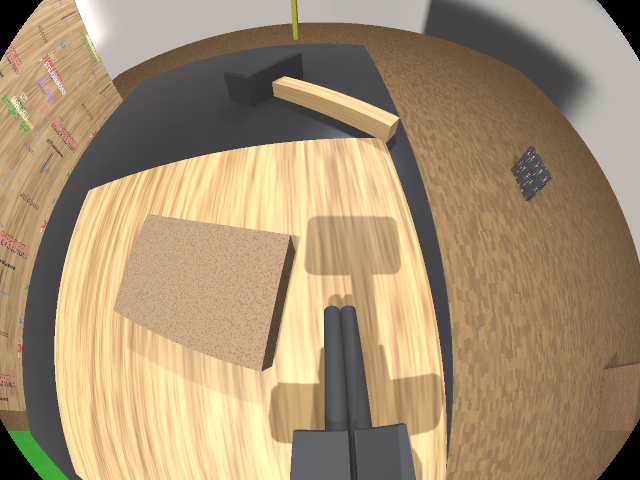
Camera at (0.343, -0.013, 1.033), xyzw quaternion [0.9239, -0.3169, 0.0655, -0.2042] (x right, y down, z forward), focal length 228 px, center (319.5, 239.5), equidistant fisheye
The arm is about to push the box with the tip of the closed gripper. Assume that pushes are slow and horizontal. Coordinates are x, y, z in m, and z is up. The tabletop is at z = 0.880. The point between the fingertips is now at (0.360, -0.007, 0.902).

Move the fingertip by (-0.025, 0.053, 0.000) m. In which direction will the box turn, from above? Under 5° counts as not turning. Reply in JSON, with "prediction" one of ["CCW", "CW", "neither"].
{"prediction": "CCW"}
